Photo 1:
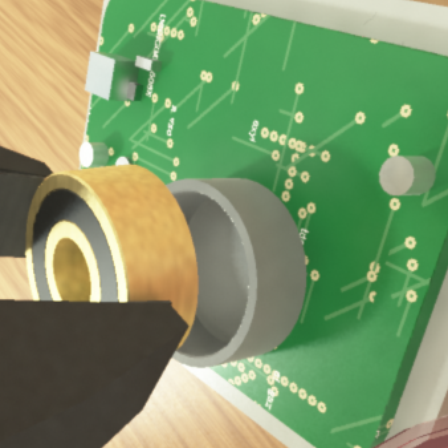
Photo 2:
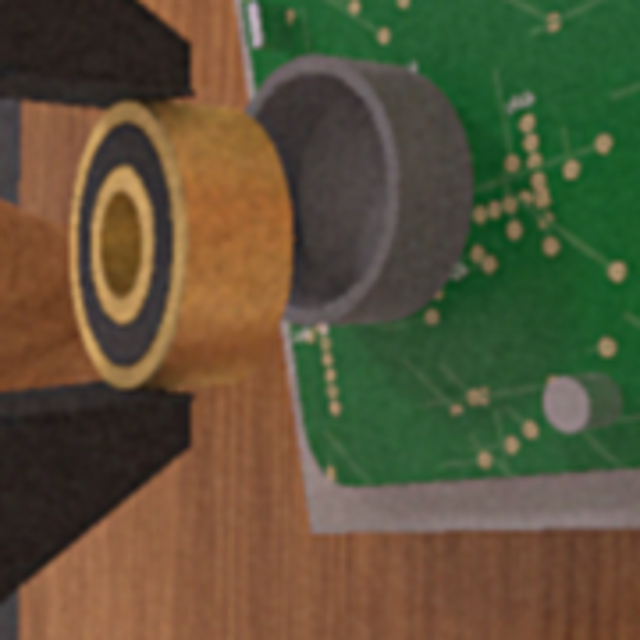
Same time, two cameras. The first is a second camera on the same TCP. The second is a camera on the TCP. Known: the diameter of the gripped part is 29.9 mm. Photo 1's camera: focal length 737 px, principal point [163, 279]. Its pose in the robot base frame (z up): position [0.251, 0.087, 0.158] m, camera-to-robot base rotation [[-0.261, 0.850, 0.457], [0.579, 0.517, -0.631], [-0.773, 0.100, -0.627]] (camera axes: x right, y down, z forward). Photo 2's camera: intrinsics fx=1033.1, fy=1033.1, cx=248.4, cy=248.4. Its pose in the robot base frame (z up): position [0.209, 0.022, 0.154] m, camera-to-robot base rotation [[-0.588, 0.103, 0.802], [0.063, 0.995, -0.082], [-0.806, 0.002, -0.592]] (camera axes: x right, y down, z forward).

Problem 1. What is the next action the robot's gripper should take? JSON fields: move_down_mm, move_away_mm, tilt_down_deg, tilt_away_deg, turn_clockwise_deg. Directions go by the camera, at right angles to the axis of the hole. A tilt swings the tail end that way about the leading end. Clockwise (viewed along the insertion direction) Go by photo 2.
{"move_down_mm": -6.6, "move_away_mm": 10.2, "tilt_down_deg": 0, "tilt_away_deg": -6, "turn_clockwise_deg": 0}
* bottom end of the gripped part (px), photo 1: [137, 262]
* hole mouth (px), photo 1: [187, 274]
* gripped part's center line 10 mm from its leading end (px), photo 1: [80, 274]
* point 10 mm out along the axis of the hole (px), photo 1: [144, 280]
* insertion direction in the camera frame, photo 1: [0.77, -0.10, 0.63]
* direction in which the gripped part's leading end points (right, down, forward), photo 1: [0.81, -0.18, 0.56]
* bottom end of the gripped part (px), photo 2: [218, 245]
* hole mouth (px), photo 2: [303, 191]
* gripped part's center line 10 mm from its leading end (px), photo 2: [133, 245]
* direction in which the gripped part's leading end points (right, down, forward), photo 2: [0.87, 0.01, 0.50]
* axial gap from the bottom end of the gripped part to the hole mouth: 2.00 cm
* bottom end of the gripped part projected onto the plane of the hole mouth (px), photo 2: [356, 245]
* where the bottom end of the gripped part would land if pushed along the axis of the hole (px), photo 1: [230, 252]
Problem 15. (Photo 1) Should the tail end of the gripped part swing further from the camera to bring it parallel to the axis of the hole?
no
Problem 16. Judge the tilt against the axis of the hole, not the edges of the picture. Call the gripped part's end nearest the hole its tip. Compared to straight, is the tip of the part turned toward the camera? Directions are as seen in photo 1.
Yes
